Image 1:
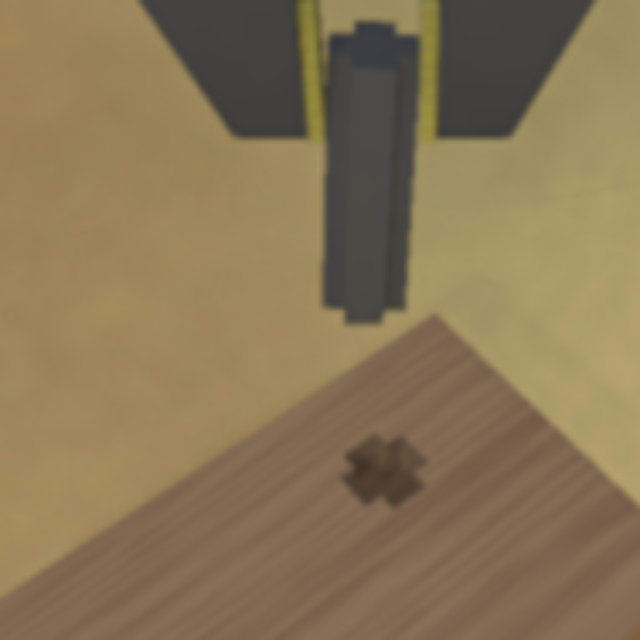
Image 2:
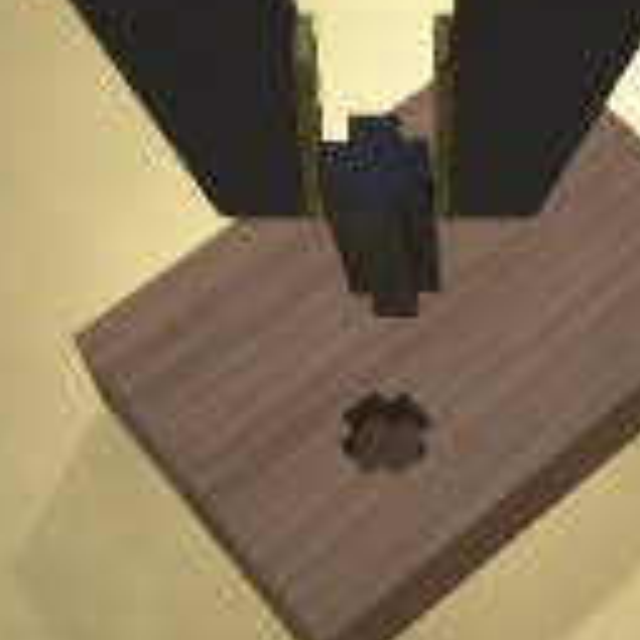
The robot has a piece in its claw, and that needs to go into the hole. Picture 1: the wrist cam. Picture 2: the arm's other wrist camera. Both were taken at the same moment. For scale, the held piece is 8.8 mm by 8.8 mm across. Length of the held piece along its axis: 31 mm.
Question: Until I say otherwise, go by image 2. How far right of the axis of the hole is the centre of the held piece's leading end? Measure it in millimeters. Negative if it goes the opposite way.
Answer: 2.6

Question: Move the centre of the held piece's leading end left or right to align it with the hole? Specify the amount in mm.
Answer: left, 2.6 mm

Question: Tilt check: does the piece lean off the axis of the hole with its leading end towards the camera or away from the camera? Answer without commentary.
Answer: away

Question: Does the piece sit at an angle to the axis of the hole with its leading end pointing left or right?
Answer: right

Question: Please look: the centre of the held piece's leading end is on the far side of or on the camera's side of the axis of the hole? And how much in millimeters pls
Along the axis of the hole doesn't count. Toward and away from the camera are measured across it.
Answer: far side, 1.9 mm
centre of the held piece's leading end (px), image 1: [364, 297]
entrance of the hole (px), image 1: [384, 470]
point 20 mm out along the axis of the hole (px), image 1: [386, 374]
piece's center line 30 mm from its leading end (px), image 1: [374, 52]
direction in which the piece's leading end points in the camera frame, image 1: [-0.05, 0.83, 0.56]
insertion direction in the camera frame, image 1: [-0.02, 0.71, 0.70]
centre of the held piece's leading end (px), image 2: [396, 273]
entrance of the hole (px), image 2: [385, 432]
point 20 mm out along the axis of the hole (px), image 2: [378, 362]
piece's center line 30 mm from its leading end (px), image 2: [373, 168]
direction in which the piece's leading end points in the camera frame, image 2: [0.05, 0.32, 0.95]
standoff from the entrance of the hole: 36.5 mm
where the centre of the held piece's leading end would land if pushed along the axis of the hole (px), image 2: [406, 415]
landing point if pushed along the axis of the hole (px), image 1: [364, 484]

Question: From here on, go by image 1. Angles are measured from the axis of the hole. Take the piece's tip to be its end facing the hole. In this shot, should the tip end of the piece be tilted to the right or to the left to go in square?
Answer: It should be tilted to the right.

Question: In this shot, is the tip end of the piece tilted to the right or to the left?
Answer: It's tilted to the left.
